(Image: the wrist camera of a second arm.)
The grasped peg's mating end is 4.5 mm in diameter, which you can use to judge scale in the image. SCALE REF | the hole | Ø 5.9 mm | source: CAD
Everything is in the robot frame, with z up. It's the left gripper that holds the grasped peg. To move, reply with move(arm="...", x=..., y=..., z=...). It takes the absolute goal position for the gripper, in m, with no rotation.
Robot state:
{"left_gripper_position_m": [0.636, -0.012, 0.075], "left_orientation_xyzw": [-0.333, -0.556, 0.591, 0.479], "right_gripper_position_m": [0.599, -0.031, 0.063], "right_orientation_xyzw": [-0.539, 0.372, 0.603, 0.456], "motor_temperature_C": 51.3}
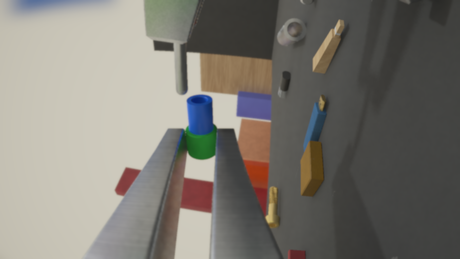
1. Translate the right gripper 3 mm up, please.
move(arm="right", x=0.599, y=-0.031, z=0.066)
